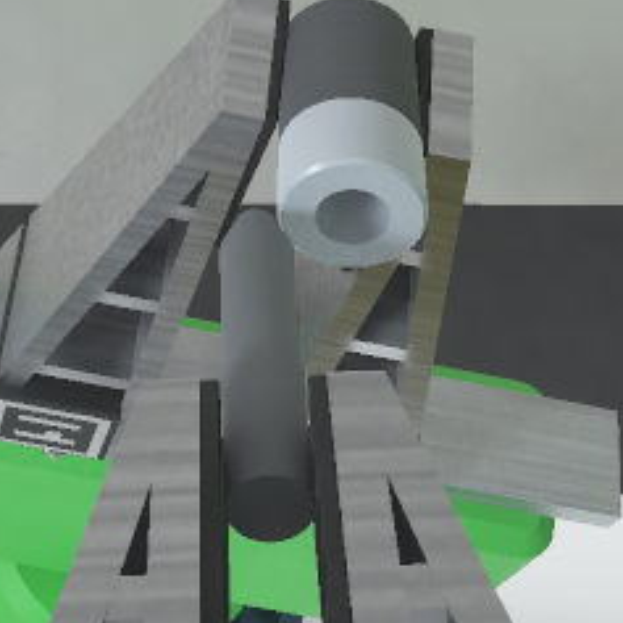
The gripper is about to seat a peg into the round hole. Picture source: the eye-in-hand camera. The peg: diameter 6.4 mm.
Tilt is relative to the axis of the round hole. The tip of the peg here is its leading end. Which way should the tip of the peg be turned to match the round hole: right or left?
Right
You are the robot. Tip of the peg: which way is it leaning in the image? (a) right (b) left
b
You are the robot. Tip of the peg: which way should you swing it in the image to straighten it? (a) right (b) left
a
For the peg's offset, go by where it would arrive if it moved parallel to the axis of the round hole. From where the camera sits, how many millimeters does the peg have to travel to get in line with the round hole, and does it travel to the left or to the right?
8.5 mm, to the right
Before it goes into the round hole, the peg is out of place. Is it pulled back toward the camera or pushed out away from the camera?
Pushed out
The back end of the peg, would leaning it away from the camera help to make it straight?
Yes
